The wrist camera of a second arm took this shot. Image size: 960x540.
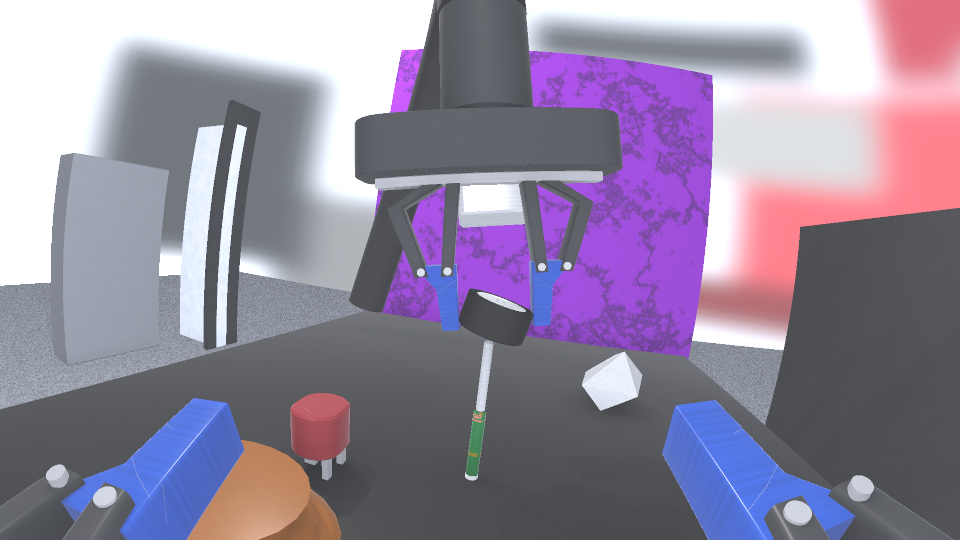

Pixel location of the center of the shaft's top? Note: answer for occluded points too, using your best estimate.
(489, 340)
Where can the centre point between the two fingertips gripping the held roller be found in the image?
(496, 325)
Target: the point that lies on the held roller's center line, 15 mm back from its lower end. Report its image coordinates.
(499, 308)
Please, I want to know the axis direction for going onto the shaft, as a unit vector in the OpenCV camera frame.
[-0.12, 0.99, 0.05]
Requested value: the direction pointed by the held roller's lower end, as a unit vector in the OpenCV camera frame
[-0.35, 0.93, 0.08]
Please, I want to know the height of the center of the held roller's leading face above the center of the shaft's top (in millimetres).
5.0 mm
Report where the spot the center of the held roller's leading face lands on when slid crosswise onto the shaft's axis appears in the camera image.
(490, 332)
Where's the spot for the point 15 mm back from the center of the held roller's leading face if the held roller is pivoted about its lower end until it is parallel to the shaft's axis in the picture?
(493, 307)
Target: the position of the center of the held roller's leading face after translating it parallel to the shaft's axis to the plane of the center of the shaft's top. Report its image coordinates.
(488, 340)
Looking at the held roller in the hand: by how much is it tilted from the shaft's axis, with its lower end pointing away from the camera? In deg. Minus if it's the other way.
+1
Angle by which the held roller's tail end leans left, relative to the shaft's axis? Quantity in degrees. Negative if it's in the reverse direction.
-14
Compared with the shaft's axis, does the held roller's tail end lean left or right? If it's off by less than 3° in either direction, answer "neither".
Right
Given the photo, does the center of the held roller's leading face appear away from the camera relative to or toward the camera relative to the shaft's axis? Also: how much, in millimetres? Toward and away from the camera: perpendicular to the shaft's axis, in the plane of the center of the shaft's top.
Unclear from this view: probably between 1.0 mm toward and 11.0 mm away. I'd look again from closer, or from another side.
